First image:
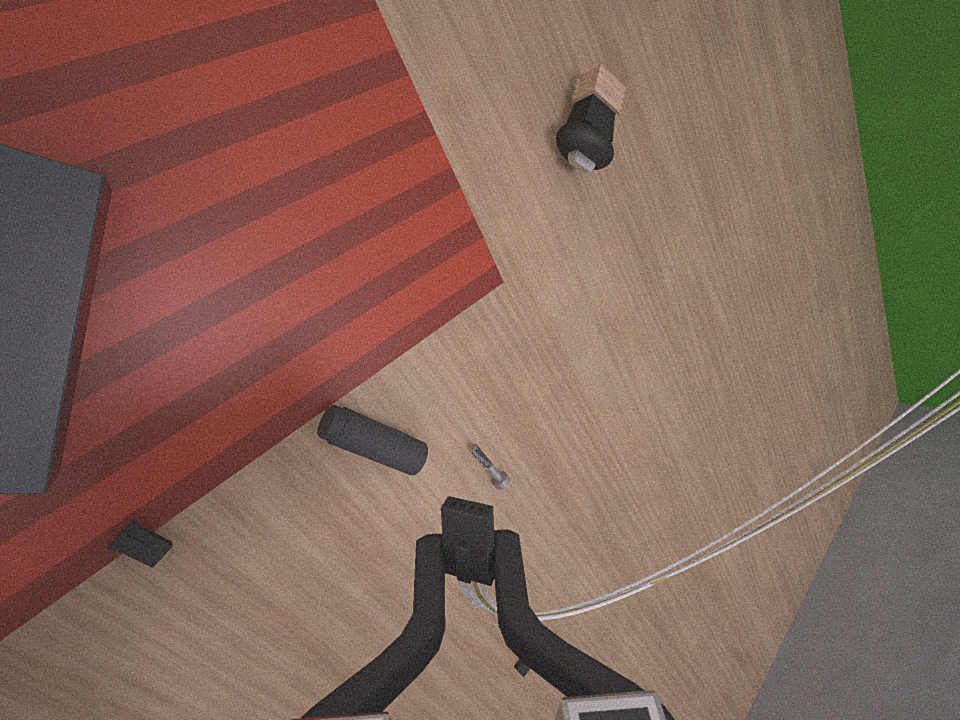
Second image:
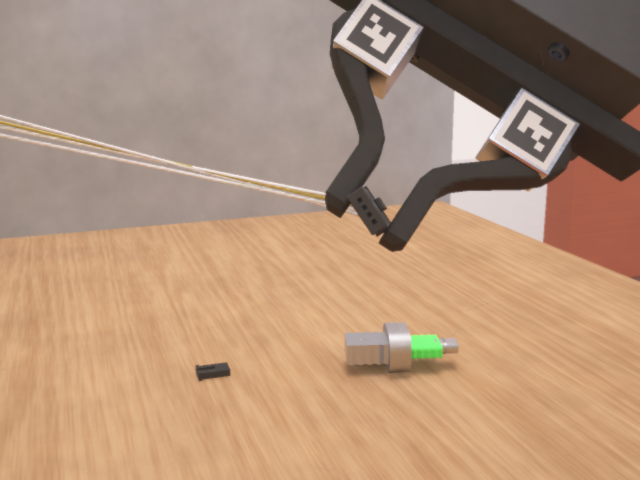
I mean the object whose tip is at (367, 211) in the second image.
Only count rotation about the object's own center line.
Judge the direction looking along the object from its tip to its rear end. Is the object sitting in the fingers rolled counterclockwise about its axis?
no

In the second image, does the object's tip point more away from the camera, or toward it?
toward

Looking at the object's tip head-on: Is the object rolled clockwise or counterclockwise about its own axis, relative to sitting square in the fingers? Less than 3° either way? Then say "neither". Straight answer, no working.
clockwise

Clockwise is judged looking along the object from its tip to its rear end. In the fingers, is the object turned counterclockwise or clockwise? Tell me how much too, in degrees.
clockwise, 23°

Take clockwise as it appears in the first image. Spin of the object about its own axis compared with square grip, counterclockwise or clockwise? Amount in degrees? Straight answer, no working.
clockwise, 23°
